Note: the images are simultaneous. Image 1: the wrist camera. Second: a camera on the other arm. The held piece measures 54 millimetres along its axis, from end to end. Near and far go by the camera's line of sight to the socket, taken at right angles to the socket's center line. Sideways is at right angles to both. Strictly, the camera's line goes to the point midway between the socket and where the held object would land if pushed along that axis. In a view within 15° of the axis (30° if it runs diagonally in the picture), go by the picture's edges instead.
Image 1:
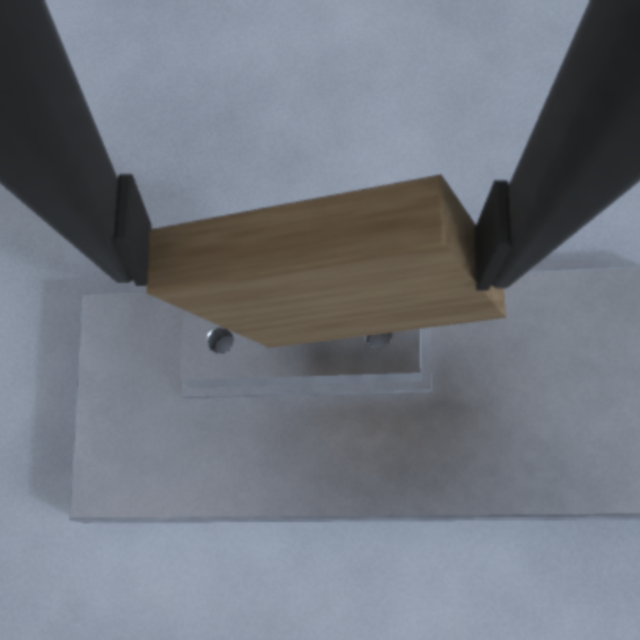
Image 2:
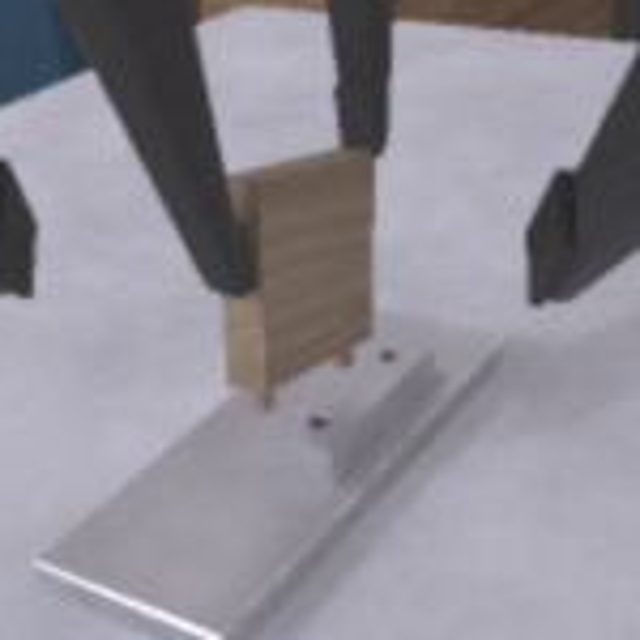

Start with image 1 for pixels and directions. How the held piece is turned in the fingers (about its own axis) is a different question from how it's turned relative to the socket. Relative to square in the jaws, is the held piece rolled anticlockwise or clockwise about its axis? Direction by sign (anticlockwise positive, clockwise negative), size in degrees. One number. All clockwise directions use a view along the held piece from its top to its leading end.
3
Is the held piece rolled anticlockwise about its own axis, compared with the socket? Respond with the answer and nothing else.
yes
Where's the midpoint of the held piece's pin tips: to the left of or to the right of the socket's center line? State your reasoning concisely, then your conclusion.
Leading end at [391, 315], socket at [298, 337]
Gap along the axis ≈ 12.7 mm
Pushed straight in, it lands at [395, 332]
Its miss has a component of 90.3 px to the right
Scale that way ≈ 4.51 px/mm
Offset = 90.3 / 4.51 = 20.0 mm
Final answer: right
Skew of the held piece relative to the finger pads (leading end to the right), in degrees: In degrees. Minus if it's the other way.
23
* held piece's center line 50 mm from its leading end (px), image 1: [293, 243]
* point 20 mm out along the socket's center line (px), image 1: [280, 309]
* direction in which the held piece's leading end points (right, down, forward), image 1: [0.37, 0.11, 0.92]
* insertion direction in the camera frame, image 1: [0.16, 0.19, 0.97]
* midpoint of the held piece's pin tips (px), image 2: [305, 387]
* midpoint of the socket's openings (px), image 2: [354, 387]
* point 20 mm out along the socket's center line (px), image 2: [349, 320]
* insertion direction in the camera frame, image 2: [0.10, 0.80, 0.59]
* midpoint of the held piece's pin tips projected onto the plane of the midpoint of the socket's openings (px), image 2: [310, 430]
